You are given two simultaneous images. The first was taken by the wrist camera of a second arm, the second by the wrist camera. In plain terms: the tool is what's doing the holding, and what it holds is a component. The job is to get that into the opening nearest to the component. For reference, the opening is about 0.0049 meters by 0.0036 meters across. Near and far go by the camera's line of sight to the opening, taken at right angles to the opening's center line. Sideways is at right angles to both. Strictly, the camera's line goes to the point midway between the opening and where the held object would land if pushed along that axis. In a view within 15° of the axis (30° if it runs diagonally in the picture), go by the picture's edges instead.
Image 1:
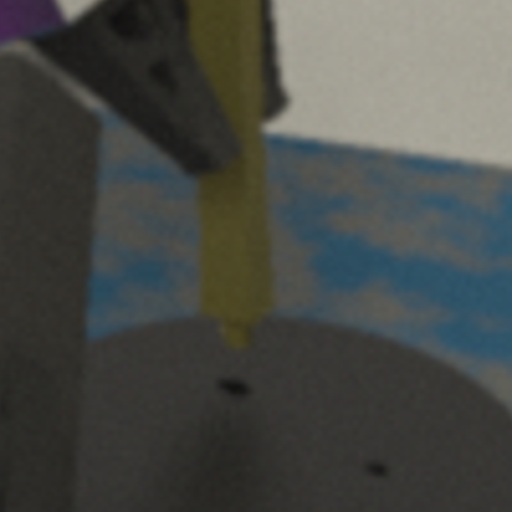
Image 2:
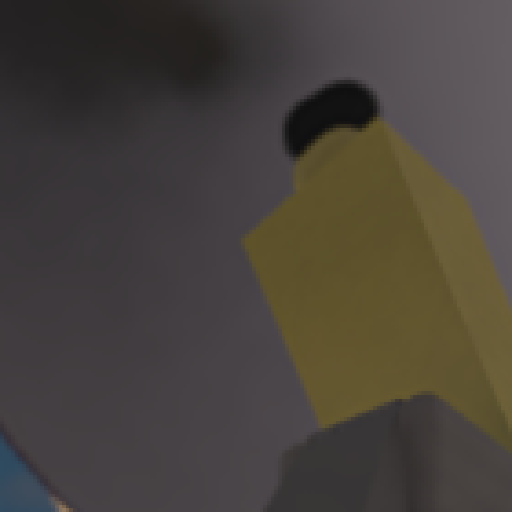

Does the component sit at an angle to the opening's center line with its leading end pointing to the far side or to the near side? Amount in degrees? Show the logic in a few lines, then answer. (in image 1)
If it were straight, the component would be seen about 61° from end-on
It's seen about 61° from end-on
Its rear end leans 61 - 61 = 0°
=> 0°
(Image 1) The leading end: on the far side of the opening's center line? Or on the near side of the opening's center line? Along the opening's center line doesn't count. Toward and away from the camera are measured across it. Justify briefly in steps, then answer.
Image 1: leading end at [239, 343], opening at [234, 386]
Image 2: leading end at [331, 163], opening at [331, 124]
Let g be the gap along the axis, d the offset away from image 1's camera, and s the offset to the right in image 1
s ≈ 0.1 mm
In image 1 it looks 6.2 mm out along the axis: 0.86 g + 0.51 d = 6.2
In image 2 it looks 1.5 mm out along the axis: 0.44 g - 0.68 d - 0.59 s = 1.5
Solving: g = 6.2 mm, d = 1.7 mm
=> Far side
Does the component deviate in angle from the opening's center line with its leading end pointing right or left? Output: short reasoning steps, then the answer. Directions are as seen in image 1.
Leading end at [239, 343]
30 mm back along its center line: [230, 145]
If it were straight, that would be at [255, 146]
The difference has a component of 24.5 px left
At about 7.58 px/mm, that's 24.5 / 7.58 = 3.2 mm
Its rear end leans asin(3.2 / 30) = 6° that way, so its leading end points right
=> Right
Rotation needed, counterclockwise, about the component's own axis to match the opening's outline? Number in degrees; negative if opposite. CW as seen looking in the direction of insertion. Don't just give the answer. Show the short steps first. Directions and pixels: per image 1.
Across its leading end, its midline runs from [226, 340] to [252, 346]
Matched to the opening, that would run from [228, 338] to [249, 348]
So it's rolled about 15° counterclockwise
=> -15
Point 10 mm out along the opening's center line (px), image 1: [239, 325]
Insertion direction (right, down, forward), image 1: [-0.09, 0.85, 0.52]
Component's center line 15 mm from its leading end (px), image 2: [402, 332]
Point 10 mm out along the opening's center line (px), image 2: [381, 205]
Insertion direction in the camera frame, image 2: [-0.27, -0.53, 0.81]
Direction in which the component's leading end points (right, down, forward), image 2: [-0.24, -0.61, 0.75]
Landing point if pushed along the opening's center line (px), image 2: [302, 115]
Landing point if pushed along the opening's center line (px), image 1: [236, 381]
